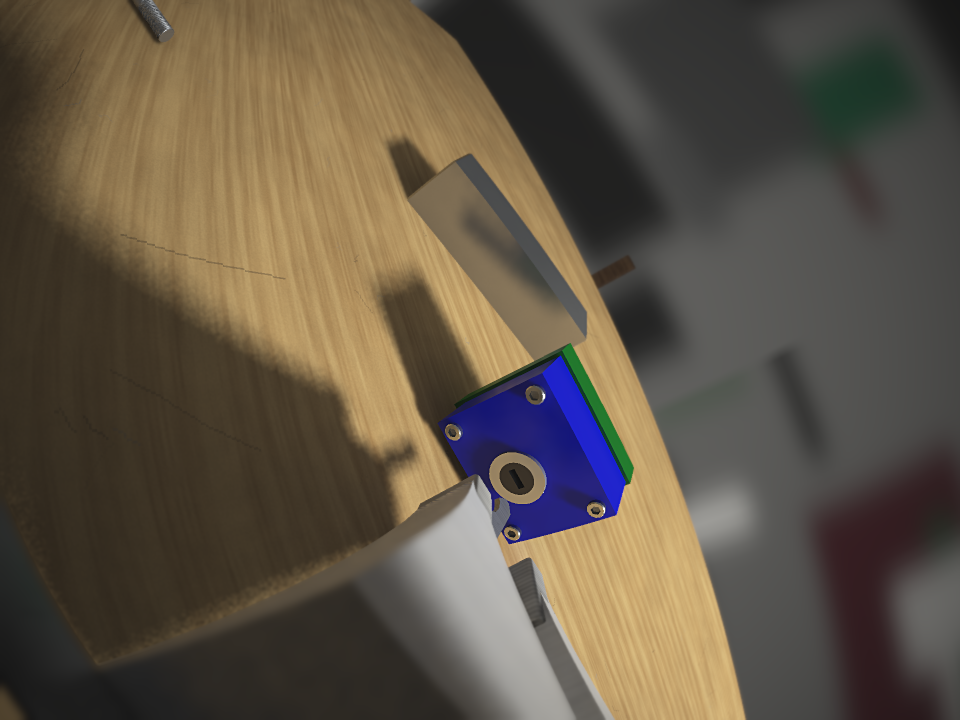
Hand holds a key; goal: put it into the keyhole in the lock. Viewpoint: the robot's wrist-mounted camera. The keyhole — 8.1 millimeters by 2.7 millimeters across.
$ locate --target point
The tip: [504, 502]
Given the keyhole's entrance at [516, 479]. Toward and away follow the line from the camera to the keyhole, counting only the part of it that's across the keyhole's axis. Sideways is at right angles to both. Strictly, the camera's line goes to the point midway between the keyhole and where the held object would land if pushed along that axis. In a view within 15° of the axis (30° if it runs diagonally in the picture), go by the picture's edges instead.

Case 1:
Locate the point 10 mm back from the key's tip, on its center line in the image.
[495, 517]
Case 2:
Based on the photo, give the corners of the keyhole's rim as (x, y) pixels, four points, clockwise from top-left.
[508, 470], [514, 468], [524, 487], [518, 489]
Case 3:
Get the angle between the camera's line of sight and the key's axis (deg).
34.7°
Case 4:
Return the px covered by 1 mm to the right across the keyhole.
2.7
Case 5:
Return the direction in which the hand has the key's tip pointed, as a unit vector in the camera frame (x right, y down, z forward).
[0.33, -0.21, 0.92]
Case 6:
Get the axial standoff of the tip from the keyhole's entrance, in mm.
15.4 mm
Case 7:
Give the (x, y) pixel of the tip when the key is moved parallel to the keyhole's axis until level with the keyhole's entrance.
[520, 480]
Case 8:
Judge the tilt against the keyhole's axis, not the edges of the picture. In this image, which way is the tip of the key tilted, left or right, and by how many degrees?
Left, 3.1 degrees
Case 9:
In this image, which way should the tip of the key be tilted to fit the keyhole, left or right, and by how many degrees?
Right, 3.1 degrees
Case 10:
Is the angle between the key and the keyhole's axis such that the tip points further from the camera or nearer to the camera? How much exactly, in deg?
further, 5.2°
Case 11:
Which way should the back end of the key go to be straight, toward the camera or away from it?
Away from the camera, by 5.2°.
